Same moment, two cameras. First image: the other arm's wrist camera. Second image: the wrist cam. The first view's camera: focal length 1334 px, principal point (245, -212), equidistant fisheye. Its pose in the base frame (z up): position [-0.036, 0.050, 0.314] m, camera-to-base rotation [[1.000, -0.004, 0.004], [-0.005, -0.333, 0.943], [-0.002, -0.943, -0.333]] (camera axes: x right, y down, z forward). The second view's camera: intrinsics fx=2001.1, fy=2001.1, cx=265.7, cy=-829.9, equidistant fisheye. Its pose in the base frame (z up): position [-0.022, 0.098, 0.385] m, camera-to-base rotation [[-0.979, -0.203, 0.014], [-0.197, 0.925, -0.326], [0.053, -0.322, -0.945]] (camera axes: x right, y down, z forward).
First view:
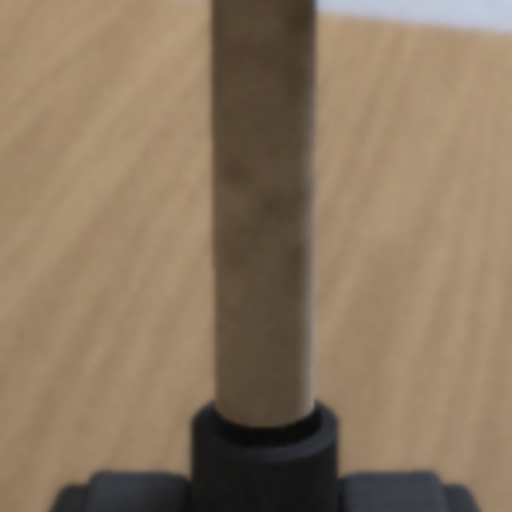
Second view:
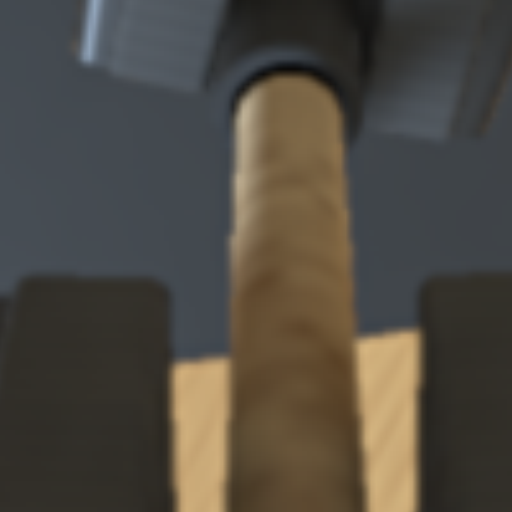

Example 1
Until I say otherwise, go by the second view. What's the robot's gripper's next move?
It's lined up and straight, so push it straight in.
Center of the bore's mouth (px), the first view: (264, 420)
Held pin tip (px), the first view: (264, 402)
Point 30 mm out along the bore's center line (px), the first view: (264, 3)
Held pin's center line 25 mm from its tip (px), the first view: (263, 58)
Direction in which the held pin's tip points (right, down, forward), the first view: [0.01, 1.00, 0.04]
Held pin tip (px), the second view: (289, 120)
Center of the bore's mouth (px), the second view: (288, 113)
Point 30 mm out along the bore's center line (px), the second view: (289, 335)
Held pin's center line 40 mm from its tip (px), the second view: (294, 441)
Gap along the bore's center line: 1 mm
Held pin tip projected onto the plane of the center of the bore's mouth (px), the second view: (289, 111)
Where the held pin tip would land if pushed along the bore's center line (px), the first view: (264, 420)
